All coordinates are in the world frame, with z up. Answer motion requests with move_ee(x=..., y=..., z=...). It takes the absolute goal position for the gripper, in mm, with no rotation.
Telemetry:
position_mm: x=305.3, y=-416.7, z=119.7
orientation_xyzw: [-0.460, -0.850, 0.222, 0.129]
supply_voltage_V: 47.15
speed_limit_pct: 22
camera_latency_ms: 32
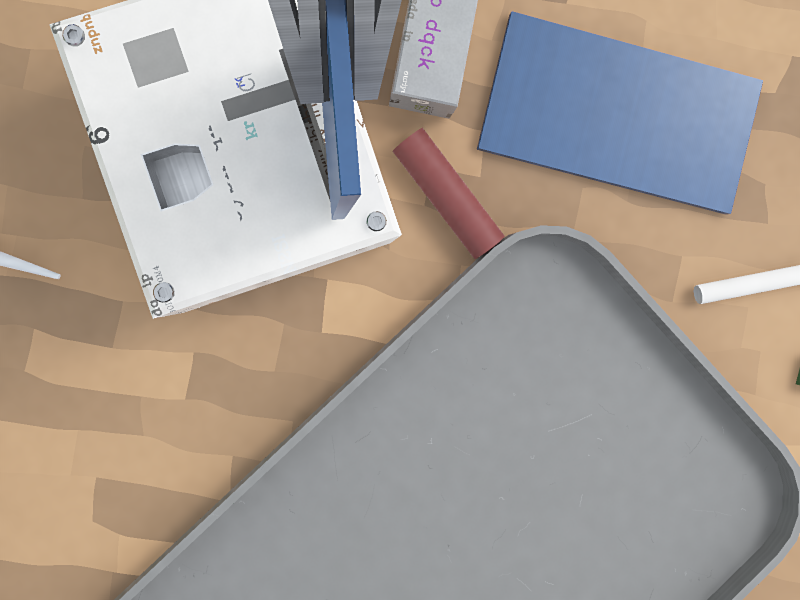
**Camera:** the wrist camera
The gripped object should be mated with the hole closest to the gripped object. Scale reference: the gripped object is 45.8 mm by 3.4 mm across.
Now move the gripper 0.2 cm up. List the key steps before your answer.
Now at x=305.3, y=-416.7, z=119.7
Move by x=0.0, y=0.0, z=2.0
x: 305.3 + 0.0 = 305.3
y: -416.7 + 0.0 = -416.7
z: 119.7 + 2.0 = 121.7
Answer: move_ee(x=305.3, y=-416.7, z=121.7)
